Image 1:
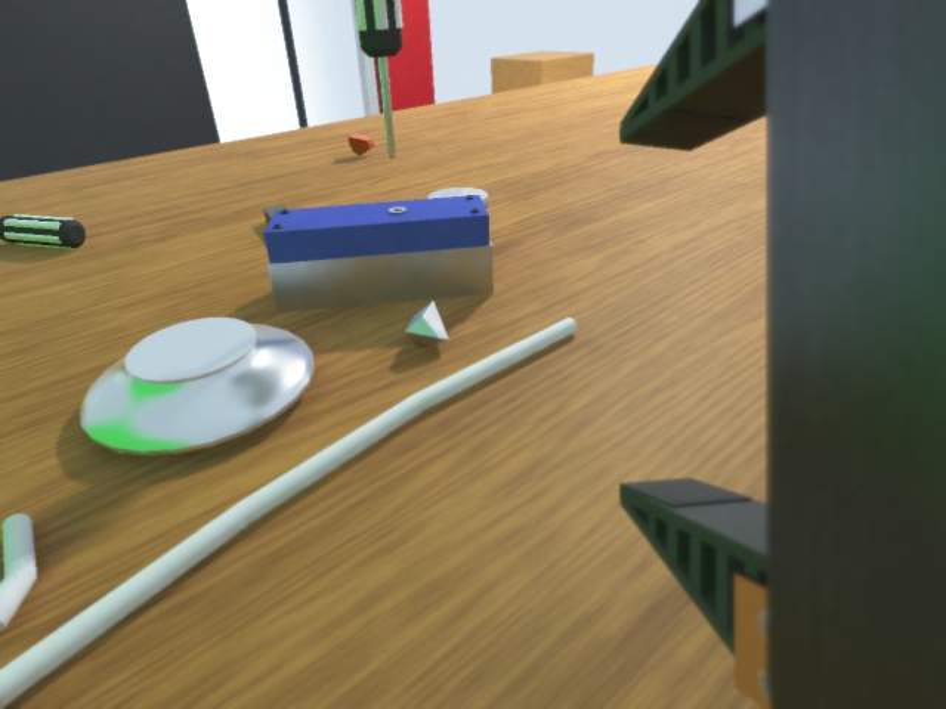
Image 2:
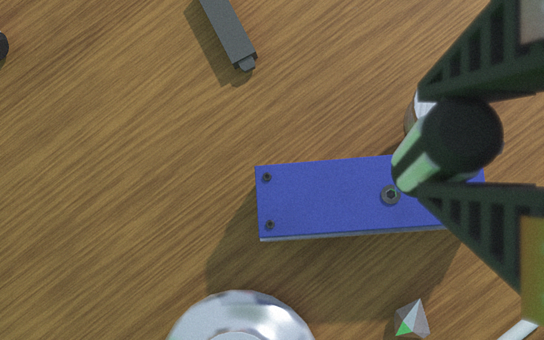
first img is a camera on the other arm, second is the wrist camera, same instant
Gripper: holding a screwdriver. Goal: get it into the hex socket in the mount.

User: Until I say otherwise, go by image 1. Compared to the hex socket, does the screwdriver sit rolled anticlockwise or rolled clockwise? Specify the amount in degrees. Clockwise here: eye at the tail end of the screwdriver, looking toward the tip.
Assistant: Can't tell exactly from this view: probably between 14° clockwise and 15° anticlockwise. A closer look or another angle would help.
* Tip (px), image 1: (392, 157)
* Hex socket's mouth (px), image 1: (397, 209)
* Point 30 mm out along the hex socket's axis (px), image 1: (390, 142)
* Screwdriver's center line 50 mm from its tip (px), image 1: (379, 30)
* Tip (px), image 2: (398, 187)
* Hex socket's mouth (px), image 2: (391, 194)
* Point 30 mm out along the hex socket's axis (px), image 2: (400, 185)
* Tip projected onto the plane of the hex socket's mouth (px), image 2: (391, 194)
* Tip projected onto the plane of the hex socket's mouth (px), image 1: (397, 209)
